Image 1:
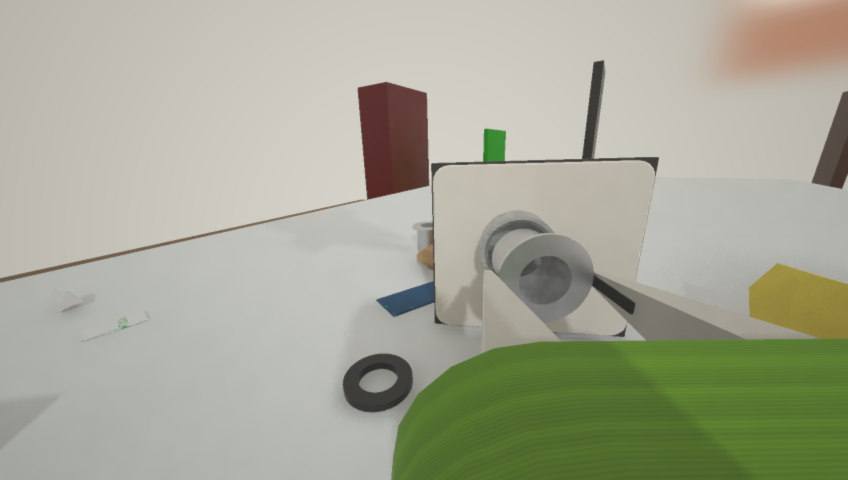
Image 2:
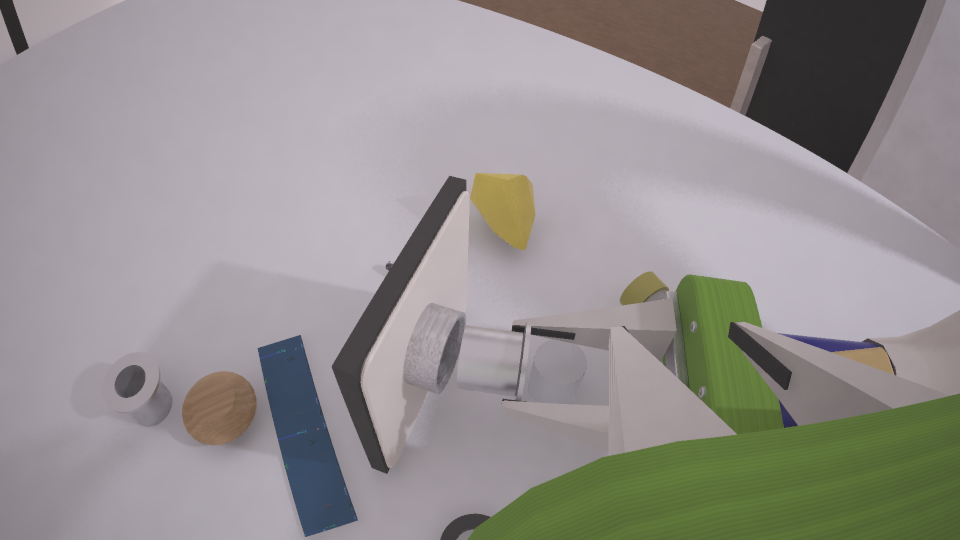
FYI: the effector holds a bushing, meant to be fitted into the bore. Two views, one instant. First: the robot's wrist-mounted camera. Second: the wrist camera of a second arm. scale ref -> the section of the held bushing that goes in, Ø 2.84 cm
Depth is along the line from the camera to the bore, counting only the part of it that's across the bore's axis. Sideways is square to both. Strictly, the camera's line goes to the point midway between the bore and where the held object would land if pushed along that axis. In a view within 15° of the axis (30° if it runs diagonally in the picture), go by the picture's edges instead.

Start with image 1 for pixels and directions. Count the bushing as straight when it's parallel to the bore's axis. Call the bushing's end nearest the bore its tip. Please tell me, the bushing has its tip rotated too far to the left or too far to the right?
Too far to the left.

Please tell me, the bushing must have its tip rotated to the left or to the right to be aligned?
To the right.
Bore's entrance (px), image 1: (519, 253)
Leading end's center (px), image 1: (520, 256)
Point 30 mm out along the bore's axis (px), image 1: (530, 277)
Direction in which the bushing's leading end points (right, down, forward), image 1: [-0.01, -0.28, 0.96]
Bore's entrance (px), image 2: (451, 353)
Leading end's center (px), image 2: (462, 357)
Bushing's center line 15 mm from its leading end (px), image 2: (495, 361)
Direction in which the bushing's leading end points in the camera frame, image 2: [-0.99, -0.13, 0.07]
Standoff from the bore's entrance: 5 mm
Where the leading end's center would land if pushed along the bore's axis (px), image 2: (451, 353)
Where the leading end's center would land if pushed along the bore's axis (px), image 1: (519, 253)

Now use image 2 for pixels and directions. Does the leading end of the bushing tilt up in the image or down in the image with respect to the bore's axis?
Down

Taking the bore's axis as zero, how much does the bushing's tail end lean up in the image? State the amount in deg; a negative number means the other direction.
10
